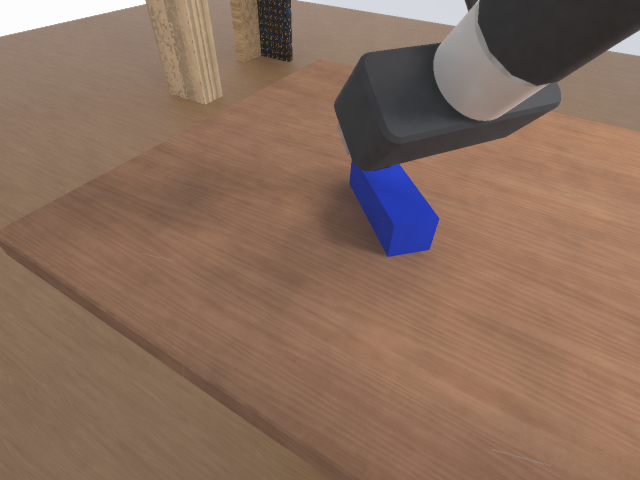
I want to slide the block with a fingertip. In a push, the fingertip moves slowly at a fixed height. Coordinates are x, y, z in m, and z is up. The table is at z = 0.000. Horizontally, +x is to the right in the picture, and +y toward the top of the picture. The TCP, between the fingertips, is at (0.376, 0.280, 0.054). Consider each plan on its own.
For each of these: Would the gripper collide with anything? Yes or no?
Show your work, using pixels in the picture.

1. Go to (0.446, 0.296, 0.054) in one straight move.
Path of the gripper's tip: (379, 161) to (450, 153)
Height above the table: 0.054 m to 0.054 m
Nothing is in the way.
Answer: No

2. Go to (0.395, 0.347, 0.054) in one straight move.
Path of the gripper's tip: (379, 161) to (389, 127)
Height above the table: 0.054 m to 0.054 m
Nothing is in the way.
Answer: No
